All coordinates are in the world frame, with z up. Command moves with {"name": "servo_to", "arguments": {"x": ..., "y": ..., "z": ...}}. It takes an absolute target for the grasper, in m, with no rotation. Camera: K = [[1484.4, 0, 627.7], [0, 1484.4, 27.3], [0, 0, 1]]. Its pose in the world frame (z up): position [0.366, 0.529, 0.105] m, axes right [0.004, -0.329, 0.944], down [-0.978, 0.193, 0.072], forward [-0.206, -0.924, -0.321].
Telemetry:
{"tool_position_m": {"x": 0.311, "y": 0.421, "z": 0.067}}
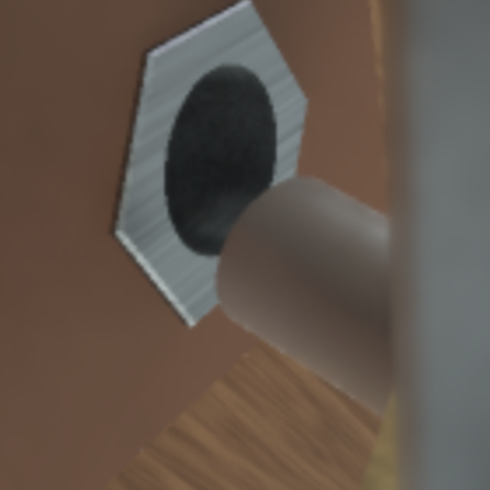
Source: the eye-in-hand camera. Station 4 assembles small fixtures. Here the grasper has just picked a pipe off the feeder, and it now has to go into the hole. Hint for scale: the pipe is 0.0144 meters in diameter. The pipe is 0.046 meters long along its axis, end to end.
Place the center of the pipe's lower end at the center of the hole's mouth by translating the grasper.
{"name": "servo_to", "arguments": {"x": 0.317, "y": 0.414, "z": 0.057}}

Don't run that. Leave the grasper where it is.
{"name": "servo_to", "arguments": {"x": 0.311, "y": 0.421, "z": 0.067}}
